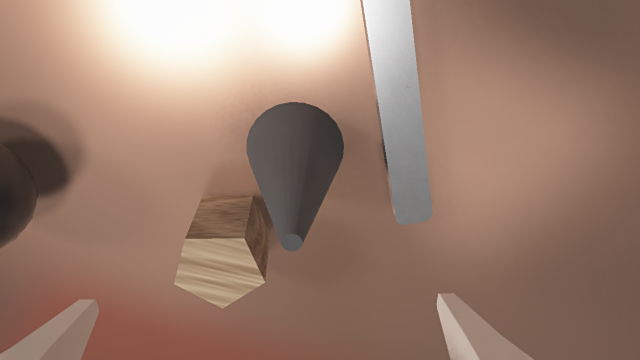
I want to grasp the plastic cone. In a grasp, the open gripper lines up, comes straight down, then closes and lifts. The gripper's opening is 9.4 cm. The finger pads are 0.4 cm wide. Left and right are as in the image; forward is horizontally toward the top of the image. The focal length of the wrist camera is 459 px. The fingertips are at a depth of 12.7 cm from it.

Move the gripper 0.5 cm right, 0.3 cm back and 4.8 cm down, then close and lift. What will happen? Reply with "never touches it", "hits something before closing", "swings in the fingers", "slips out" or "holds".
holds

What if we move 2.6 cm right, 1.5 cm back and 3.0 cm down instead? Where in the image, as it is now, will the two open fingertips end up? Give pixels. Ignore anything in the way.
(217, 276) and (482, 272)

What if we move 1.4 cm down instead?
(115, 273) and (425, 268)

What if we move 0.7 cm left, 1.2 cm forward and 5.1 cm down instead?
(125, 181) and (385, 178)

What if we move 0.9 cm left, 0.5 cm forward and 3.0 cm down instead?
(102, 229) and (388, 226)
